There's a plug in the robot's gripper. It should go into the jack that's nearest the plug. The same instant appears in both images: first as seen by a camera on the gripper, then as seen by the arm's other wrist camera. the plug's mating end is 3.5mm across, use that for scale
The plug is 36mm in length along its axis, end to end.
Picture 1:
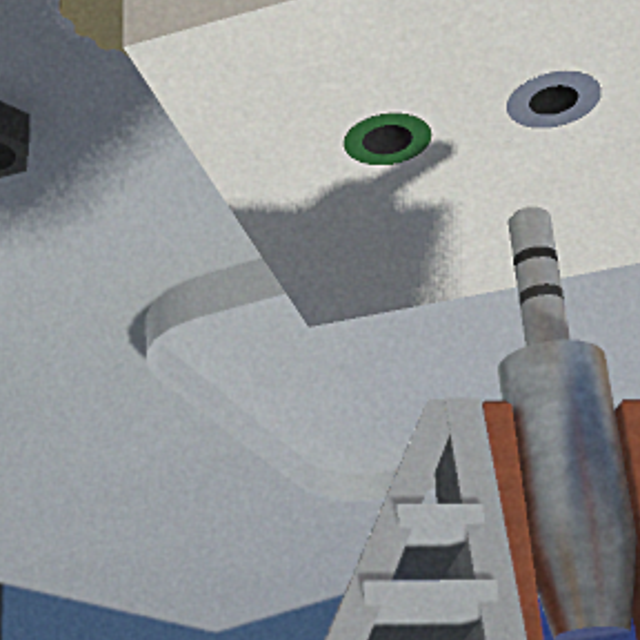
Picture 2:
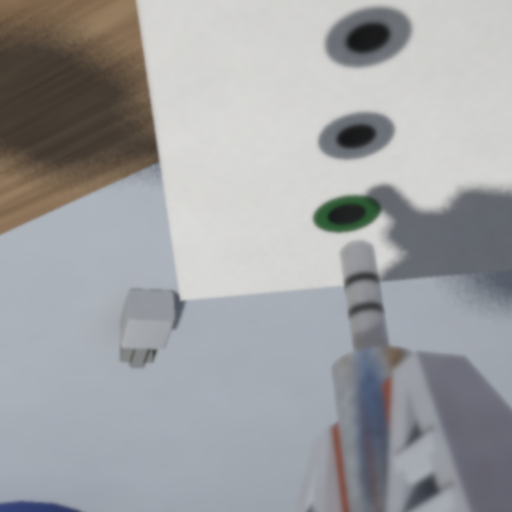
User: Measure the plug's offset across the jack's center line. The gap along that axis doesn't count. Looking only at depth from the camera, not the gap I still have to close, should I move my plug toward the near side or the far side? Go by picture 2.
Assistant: Toward the near side.

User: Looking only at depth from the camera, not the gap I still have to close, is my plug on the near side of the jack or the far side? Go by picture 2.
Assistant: It's on the far side.

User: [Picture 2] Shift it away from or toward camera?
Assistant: Toward

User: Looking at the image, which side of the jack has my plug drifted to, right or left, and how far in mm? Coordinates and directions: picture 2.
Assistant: Left, 1.7 mm

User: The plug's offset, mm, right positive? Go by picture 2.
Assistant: -1.7 mm
